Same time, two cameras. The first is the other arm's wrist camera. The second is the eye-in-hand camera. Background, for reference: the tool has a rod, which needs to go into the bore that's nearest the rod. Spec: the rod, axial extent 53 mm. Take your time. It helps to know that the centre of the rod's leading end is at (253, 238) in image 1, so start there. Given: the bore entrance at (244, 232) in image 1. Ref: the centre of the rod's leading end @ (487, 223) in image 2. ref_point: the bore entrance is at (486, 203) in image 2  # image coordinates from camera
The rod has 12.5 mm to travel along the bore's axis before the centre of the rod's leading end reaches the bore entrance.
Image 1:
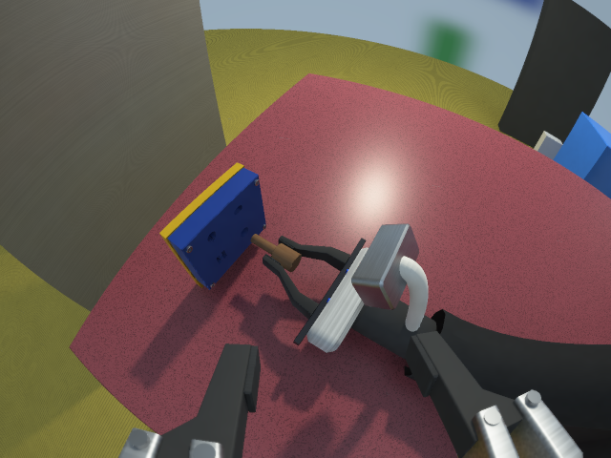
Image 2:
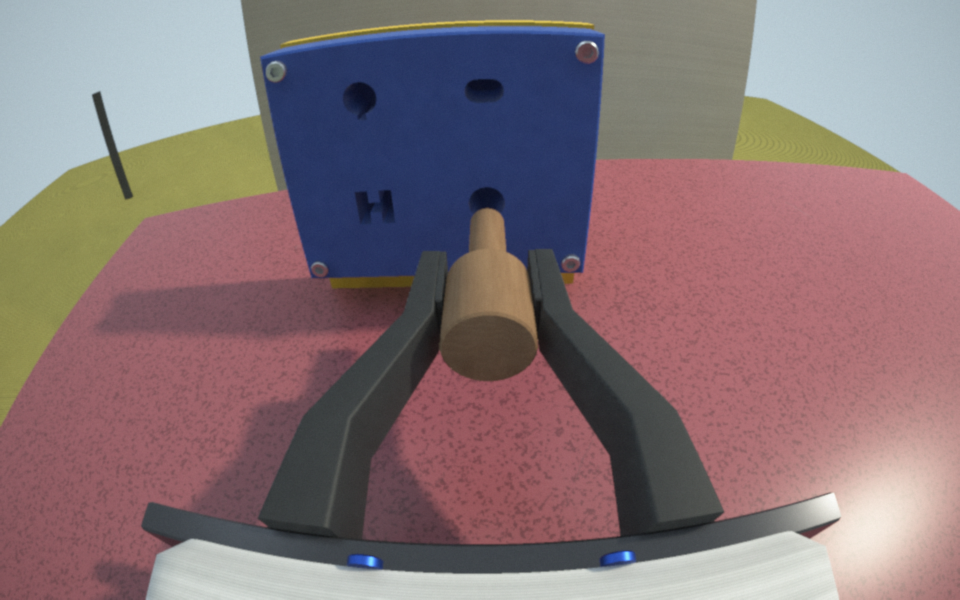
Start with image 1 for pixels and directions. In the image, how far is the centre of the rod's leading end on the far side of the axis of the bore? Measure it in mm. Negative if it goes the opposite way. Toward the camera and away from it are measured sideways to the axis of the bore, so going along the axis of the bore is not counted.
0.4
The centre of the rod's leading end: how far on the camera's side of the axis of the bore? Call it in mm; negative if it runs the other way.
-0.4
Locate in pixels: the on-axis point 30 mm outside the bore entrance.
(267, 245)
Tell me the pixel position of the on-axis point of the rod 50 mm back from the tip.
(294, 262)
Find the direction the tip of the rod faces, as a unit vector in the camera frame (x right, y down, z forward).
[-0.83, -0.45, 0.34]
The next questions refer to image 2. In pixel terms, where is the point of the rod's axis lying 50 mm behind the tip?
(488, 342)
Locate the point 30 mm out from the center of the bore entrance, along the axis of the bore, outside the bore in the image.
(487, 254)
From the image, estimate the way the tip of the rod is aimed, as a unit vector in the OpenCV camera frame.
[0.01, -0.62, 0.79]
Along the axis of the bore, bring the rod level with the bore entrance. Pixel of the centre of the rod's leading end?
(486, 204)
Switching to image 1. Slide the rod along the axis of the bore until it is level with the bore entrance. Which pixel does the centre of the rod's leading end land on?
(244, 232)
